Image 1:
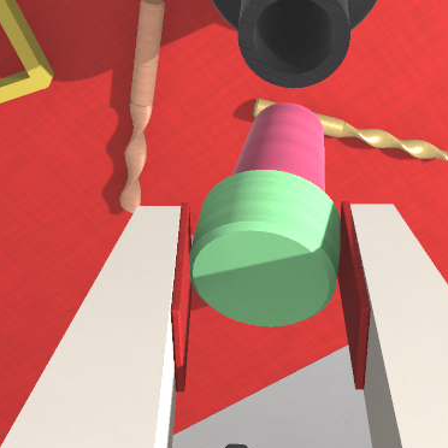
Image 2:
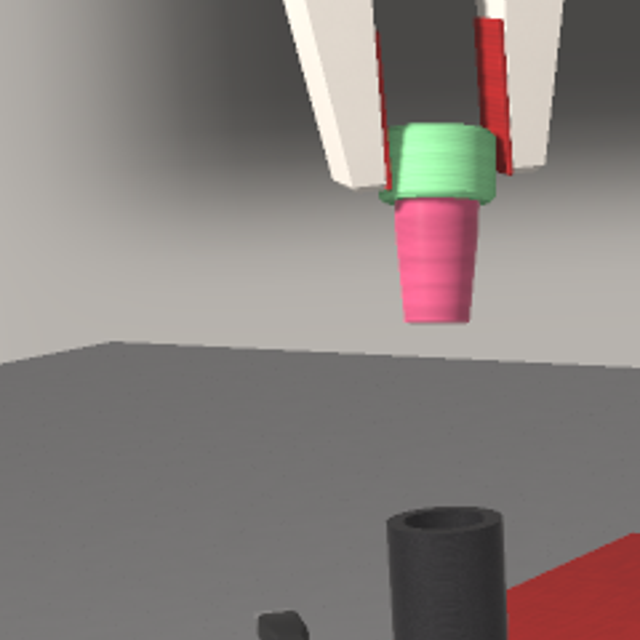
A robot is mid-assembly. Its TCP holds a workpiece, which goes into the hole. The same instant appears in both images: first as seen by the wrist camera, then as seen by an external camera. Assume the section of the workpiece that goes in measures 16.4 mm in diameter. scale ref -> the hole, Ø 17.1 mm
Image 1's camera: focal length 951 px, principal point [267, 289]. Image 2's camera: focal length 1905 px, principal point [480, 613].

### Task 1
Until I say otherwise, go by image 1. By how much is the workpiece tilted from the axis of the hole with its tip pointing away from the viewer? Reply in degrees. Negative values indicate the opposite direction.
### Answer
-8.4
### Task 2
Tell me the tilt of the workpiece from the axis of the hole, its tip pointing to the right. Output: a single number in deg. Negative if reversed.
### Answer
5.9
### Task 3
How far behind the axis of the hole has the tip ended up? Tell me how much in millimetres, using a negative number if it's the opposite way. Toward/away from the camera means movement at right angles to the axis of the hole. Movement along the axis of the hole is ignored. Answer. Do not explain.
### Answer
0.7
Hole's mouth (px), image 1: [293, 36]
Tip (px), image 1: [288, 132]
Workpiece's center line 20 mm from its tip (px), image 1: [274, 207]
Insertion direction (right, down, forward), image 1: [0.03, -0.62, 0.78]
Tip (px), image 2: [437, 322]
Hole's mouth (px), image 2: [444, 519]
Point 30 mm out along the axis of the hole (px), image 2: [436, 371]
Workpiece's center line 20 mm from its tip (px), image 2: [436, 219]
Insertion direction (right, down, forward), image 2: [0.05, 0.96, 0.27]
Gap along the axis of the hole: 39.5 mm
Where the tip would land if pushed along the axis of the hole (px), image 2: [447, 518]
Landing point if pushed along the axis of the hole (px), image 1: [289, 39]
